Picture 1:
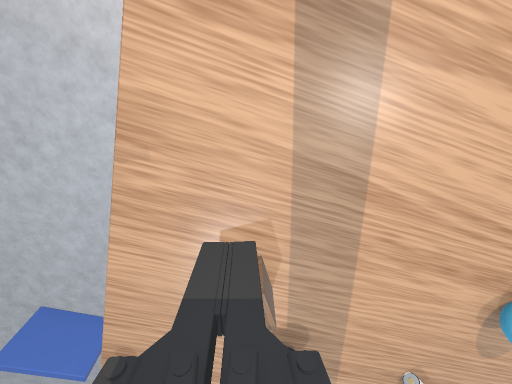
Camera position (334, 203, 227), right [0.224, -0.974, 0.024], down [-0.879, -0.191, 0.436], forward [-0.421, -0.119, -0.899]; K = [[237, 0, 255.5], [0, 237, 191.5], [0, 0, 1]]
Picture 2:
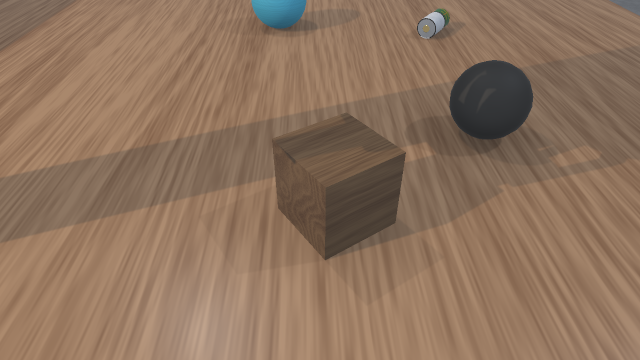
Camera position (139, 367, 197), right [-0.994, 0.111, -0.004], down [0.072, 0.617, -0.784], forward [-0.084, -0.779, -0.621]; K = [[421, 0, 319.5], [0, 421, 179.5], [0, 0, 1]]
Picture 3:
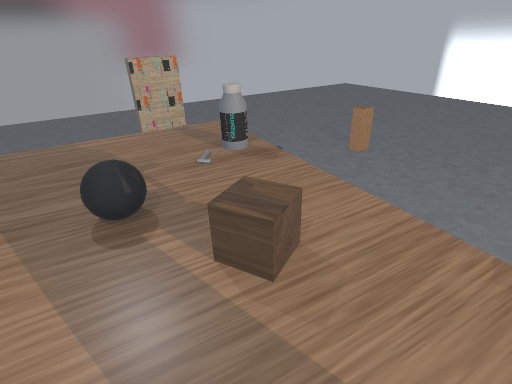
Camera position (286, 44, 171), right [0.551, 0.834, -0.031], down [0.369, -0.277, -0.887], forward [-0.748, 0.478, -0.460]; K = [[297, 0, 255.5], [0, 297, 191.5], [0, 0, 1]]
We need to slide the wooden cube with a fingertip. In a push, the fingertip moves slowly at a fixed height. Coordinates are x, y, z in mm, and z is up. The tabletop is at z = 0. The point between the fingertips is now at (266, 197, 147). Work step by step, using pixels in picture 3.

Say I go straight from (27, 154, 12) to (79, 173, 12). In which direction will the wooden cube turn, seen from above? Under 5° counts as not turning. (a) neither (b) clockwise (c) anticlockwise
Center of mass: (257, 224)
Path: (213, 205) to (254, 221)
Looking along the push, its line passes 23 mm left of the center of mass.
Pushing on the left turns it clockwise.
Answer: b
